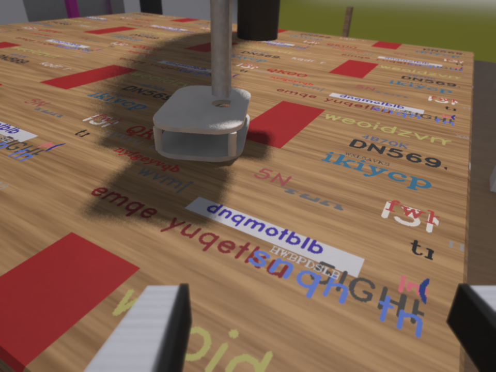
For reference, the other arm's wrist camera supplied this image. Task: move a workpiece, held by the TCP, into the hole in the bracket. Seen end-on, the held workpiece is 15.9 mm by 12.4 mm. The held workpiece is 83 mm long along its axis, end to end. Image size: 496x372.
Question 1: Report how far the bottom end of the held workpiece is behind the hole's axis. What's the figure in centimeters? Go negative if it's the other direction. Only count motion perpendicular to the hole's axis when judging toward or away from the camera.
0.0
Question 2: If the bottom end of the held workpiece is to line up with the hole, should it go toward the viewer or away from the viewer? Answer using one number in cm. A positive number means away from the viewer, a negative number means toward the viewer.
0.0
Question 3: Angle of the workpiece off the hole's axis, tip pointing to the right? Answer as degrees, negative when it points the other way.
-0.2
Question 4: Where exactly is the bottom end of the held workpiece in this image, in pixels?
(223, 94)
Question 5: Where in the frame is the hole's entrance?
(223, 103)
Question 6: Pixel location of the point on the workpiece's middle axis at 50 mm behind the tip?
(223, 13)
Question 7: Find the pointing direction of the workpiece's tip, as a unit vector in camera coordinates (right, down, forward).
[-0.04, 0.85, 0.53]
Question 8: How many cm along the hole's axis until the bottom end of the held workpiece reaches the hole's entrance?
0.7 cm
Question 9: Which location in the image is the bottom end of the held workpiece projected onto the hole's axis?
(223, 94)
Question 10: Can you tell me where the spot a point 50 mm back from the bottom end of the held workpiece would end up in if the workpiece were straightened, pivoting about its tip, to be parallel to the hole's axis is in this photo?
(223, 13)
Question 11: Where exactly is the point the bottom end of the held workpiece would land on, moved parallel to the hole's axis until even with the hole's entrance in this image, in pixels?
(223, 103)
